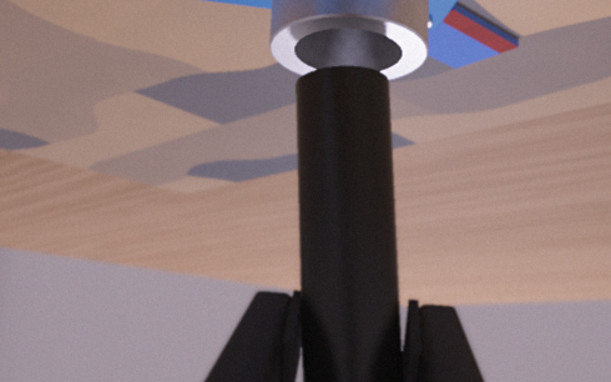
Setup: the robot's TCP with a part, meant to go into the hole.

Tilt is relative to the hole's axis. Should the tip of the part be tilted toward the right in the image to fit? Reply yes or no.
yes
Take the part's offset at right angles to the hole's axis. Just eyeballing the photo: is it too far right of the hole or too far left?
It's too far left.
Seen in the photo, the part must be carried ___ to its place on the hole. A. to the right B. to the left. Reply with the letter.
A
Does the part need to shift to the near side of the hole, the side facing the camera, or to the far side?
far
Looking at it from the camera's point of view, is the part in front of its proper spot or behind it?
front
